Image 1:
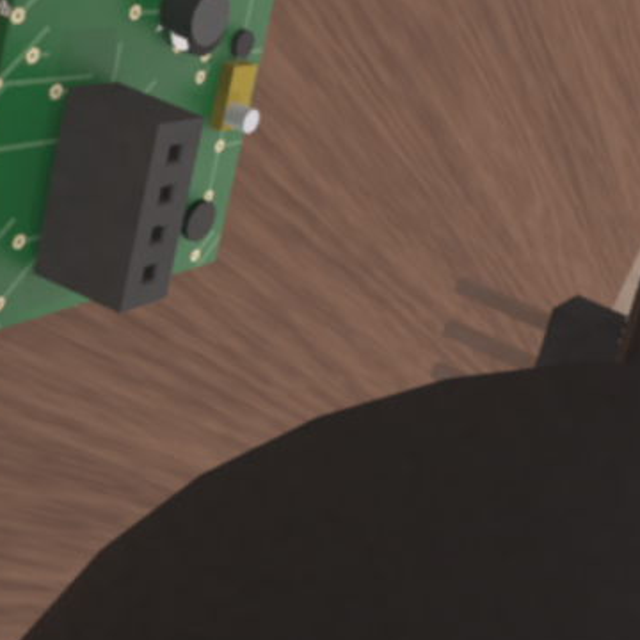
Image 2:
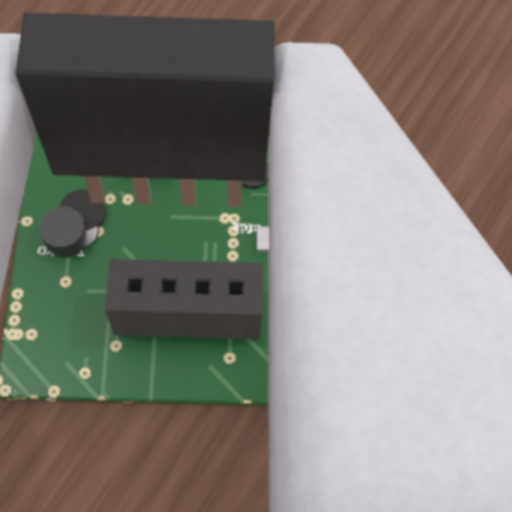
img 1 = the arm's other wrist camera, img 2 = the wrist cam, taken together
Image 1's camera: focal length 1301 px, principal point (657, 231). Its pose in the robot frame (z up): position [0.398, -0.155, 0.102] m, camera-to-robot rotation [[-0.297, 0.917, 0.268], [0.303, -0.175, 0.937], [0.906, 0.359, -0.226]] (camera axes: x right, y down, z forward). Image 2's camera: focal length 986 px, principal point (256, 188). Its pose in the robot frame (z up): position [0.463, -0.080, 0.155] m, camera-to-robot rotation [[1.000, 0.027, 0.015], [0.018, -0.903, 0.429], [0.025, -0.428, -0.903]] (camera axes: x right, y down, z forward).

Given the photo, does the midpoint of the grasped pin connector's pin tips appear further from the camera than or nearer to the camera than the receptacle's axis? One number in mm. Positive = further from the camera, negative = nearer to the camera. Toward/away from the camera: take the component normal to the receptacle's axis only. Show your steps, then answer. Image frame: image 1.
Image 1: leading end at (440, 348), receptacle at (162, 215)
Image 2: leading end at (166, 198), receptacle at (185, 286)
Let g be the gap along the axis, d the offset away from image 1's camera, and s the offset downward in image 1
s ≈ 1.2 mm
In image 1 it looks 31.3 mm out along the axis: 0.84 g + 0.54 d = 31.3
In image 2 it looks 10.1 mm out along the axis: 0.34 g + 0.78 d - 0.52 s = 10.1
Solving: g = 39.5 mm, d = -3.5 mm
Answer: -3.5
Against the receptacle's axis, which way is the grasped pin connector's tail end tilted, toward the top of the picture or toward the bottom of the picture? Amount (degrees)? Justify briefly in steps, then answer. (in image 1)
Leading end at (440, 348)
10 mm back along its center line: (522, 384)
If it were straight, that would be at (523, 384)
The difference has a component of 1.2 px toward the bottom of the picture
At about 9.59 px/mm, that's 1.2 / 9.59 = 0.1 mm
Its tail end leans asin(0.1 / 10) = 1° that way, so its leading end points toward the top of the picture
Answer: 1° down
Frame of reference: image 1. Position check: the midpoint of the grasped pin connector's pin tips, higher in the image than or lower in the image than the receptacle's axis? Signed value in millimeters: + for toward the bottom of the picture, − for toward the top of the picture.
1.2
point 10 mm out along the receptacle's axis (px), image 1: (233, 245)
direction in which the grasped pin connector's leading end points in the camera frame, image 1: [-0.90, -0.37, 0.24]
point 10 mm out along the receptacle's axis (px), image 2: (182, 262)
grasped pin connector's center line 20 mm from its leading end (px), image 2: (155, 113)
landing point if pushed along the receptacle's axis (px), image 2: (181, 309)
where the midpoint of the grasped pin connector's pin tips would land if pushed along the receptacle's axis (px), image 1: (142, 217)
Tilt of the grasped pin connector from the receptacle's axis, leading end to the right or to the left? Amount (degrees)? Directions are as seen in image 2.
0°
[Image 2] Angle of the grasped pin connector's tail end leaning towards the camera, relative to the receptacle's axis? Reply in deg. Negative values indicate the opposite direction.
1
